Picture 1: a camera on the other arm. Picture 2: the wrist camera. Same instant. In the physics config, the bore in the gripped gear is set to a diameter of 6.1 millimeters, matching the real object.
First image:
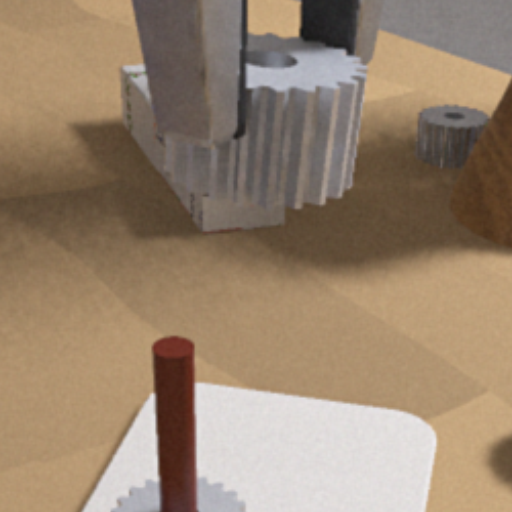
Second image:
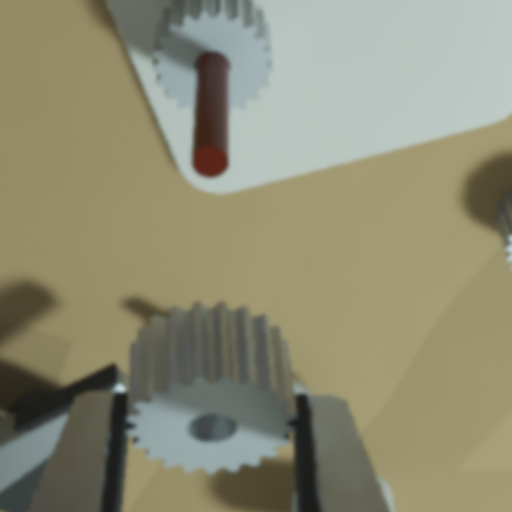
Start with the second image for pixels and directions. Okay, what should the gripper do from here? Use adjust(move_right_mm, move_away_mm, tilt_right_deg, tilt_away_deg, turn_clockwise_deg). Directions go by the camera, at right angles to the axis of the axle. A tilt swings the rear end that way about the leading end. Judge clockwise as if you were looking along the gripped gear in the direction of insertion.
adjust(-0.3, -11.9, -2, -3, 0)
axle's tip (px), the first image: (173, 346)
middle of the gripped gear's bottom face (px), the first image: (258, 171)
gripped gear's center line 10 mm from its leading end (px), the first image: (266, 73)
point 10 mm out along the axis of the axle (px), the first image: (170, 274)
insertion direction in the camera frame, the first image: [-0.01, 0.77, 0.64]
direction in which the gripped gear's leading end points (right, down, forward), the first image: [-0.08, 0.77, 0.64]
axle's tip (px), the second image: (210, 162)
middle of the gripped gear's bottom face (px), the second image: (209, 354)
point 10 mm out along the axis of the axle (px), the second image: (209, 206)
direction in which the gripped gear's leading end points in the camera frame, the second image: [-0.05, -0.62, 0.78]
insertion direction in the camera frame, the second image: [-0.01, -0.58, 0.81]
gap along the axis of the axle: 25 mm
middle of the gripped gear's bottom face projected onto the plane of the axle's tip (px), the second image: (211, 229)
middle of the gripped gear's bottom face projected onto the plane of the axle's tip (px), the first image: (253, 373)

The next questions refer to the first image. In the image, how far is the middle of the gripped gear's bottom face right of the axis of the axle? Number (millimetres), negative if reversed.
10

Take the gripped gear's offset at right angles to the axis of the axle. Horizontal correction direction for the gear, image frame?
left
